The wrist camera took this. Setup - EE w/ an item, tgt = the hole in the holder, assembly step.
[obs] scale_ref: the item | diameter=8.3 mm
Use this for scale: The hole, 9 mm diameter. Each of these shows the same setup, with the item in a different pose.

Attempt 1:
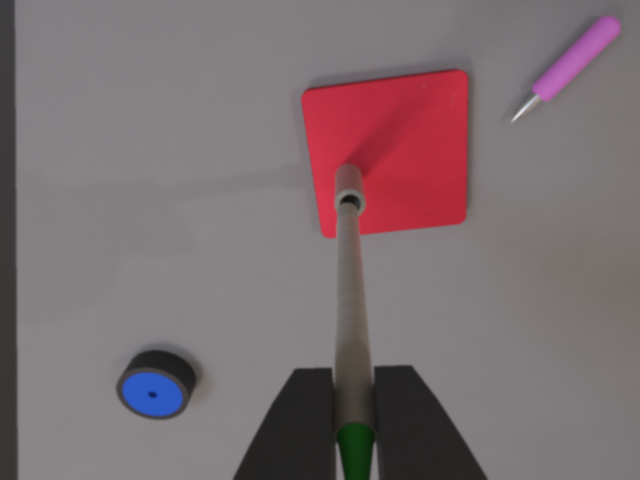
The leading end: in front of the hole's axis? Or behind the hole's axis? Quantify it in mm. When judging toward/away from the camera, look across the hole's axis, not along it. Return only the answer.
in front, 0.3 mm
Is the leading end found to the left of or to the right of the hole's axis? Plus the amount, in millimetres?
left, 1.3 mm
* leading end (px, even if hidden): [347, 211]
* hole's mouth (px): [350, 204]
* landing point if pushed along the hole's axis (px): [347, 204]

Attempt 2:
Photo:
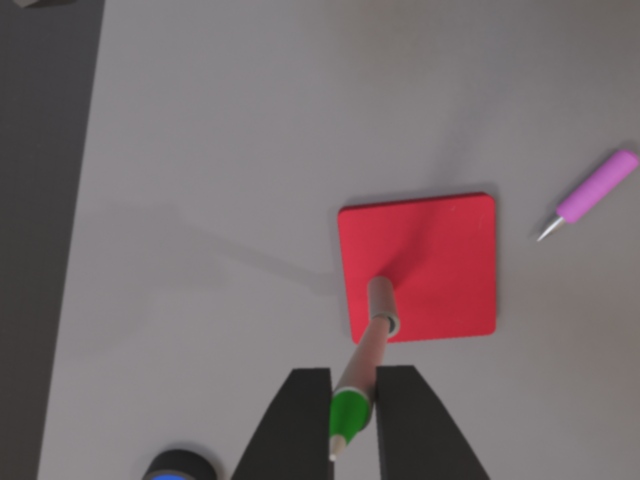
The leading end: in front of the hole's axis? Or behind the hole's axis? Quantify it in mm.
in front, 3.3 mm
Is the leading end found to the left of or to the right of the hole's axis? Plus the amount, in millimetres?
left, 1.9 mm
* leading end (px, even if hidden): [380, 323]
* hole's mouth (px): [384, 325]
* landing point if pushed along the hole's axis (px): [379, 319]

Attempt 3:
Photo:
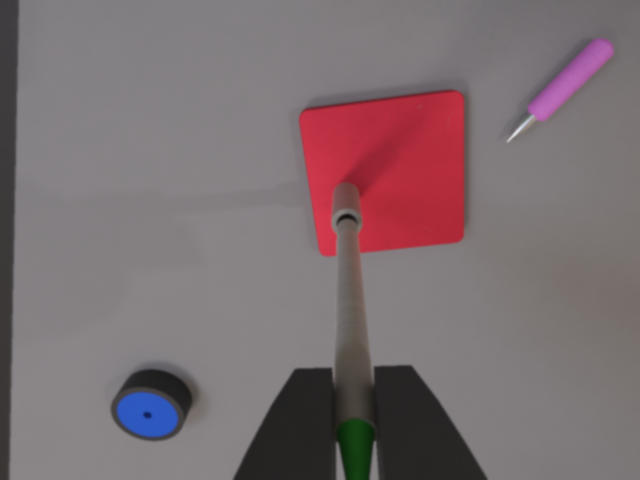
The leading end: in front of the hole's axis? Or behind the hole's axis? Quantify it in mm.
0.0 mm
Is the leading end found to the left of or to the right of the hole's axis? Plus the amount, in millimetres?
0.0 mm
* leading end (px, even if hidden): [347, 227]
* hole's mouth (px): [347, 223]
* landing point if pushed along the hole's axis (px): [347, 223]

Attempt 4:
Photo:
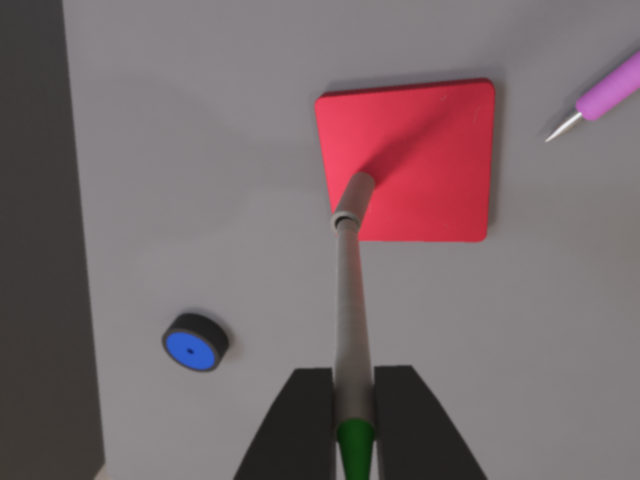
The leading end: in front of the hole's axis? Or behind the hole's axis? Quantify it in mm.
in front, 0.9 mm
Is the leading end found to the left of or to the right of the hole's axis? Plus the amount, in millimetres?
right, 1.2 mm
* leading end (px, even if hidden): [347, 227]
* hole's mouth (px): [344, 225]
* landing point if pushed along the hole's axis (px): [348, 224]

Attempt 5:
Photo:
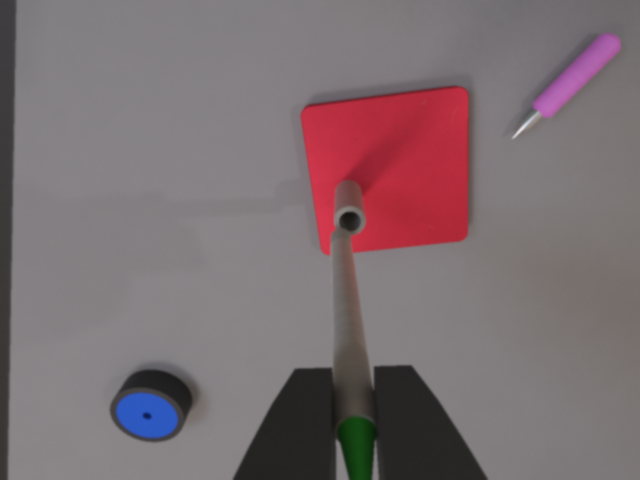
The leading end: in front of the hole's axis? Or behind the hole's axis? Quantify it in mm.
behind, 5.8 mm
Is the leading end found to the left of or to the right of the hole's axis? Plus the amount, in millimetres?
left, 4.1 mm
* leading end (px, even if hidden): [340, 237]
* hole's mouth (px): [349, 221]
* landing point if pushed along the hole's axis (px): [340, 234]

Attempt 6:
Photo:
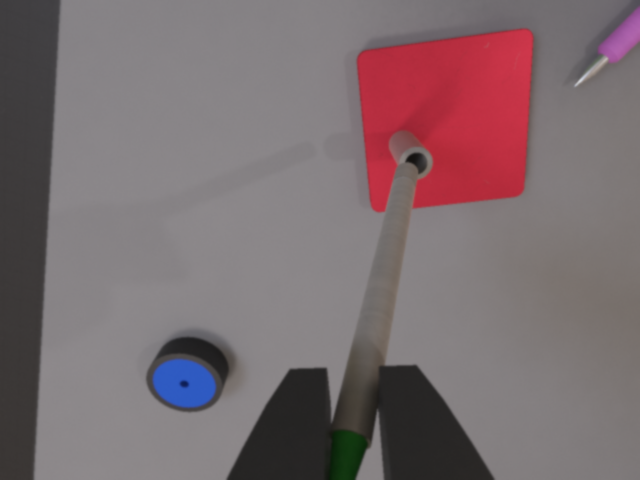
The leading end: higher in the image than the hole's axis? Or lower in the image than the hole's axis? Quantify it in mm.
lower, 0.1 mm
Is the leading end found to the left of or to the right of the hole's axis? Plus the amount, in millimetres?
left, 5.2 mm
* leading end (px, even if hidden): [406, 170]
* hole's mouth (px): [416, 163]
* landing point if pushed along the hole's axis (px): [402, 164]

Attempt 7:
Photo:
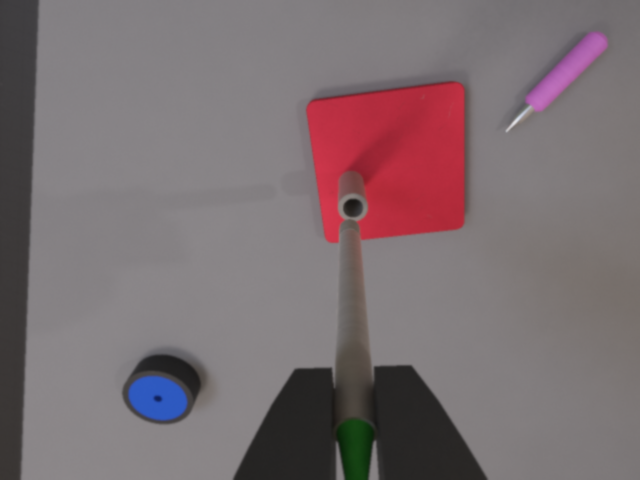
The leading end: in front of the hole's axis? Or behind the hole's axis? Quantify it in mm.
behind, 3.0 mm
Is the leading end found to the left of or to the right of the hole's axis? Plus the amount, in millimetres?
left, 2.1 mm
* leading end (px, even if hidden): [349, 227]
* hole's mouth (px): [353, 208]
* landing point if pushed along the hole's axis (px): [348, 214]

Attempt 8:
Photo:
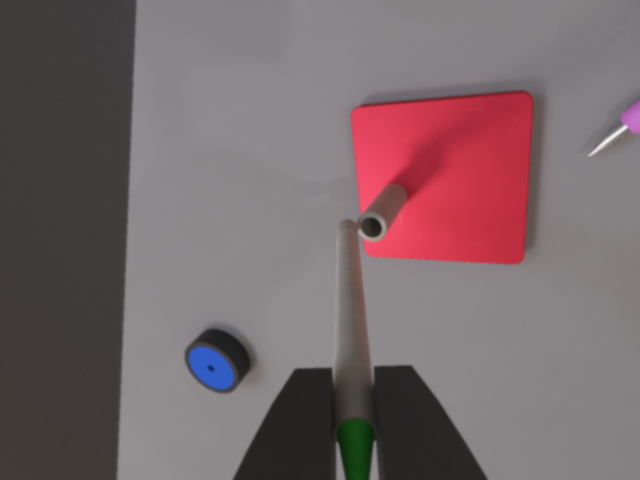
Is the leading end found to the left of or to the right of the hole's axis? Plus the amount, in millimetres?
left, 9.4 mm
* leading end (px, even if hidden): [347, 227]
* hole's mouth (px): [371, 227]
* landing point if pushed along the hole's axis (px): [349, 225]
